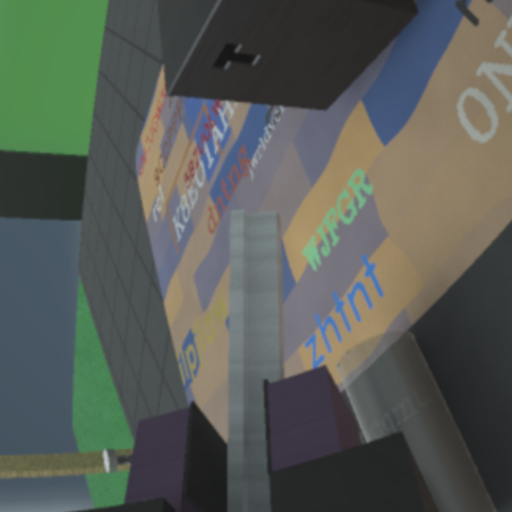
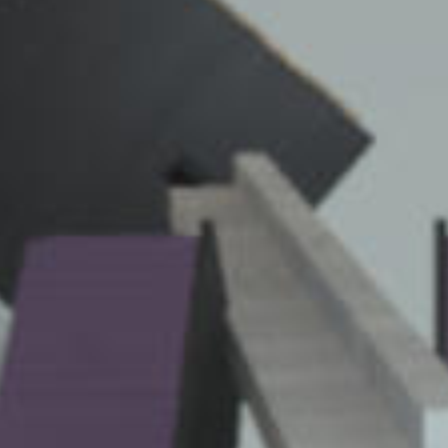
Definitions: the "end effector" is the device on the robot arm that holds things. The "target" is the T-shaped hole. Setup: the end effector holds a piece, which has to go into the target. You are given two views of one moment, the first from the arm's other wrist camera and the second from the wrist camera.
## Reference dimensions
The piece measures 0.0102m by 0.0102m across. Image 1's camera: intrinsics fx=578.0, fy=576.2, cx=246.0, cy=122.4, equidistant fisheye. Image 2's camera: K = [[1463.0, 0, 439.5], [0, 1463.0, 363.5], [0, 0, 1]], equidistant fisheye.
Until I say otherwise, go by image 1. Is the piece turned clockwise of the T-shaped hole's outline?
No.
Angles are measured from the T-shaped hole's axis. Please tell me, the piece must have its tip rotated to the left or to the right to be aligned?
To the left.
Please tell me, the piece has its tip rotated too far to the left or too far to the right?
Too far to the right.
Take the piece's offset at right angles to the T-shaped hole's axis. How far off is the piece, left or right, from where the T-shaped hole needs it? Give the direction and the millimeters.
2.2 mm left
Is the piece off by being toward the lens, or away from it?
Away from the lens, 4.3 mm.
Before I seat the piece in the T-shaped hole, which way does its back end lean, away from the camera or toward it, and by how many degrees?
Toward the camera, by 3.6 degrees.
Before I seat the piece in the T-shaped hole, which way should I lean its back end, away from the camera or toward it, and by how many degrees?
Away from the camera, by 3.6 degrees.
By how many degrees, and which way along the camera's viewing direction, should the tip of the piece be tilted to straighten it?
3.6° toward the camera
